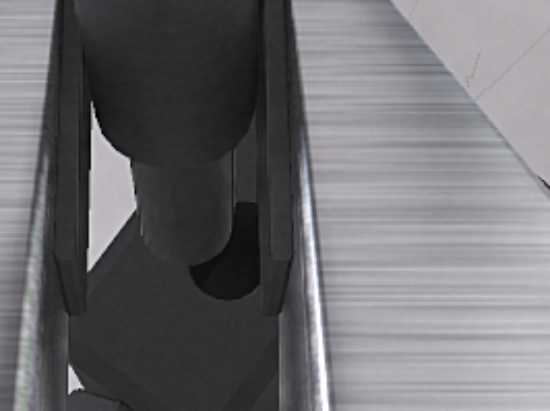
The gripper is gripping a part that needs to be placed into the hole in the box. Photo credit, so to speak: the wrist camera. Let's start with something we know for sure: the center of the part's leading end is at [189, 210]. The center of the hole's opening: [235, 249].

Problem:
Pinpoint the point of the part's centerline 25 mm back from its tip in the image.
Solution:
[174, 50]
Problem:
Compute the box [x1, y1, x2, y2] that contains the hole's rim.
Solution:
[188, 200, 282, 299]
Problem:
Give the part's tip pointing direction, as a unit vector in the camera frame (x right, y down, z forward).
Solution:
[0.05, 0.55, 0.83]
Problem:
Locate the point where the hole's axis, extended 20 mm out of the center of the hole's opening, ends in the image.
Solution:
[232, 190]
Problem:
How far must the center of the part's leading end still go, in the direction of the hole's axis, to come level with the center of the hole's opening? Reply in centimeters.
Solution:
Unclear when looking along the axis: about 1.40 to 3.00 cm. A look from the side would help.
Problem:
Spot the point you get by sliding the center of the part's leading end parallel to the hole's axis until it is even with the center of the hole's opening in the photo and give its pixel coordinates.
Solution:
[199, 286]
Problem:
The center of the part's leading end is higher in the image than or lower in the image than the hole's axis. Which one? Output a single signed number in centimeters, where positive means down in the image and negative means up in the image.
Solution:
0.37
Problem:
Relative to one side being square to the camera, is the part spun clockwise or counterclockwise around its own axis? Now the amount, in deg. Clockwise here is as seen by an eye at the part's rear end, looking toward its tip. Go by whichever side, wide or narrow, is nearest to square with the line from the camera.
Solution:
Clockwise, 12°
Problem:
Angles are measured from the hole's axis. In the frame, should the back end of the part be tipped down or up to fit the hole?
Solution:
down
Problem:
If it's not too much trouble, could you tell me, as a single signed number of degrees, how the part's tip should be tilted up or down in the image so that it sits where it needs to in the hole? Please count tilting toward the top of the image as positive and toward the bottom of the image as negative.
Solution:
+10°
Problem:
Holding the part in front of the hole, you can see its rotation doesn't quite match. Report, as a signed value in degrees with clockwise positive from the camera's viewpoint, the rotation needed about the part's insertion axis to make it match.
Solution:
+29 degrees
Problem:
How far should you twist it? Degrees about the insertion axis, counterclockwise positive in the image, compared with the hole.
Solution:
-29
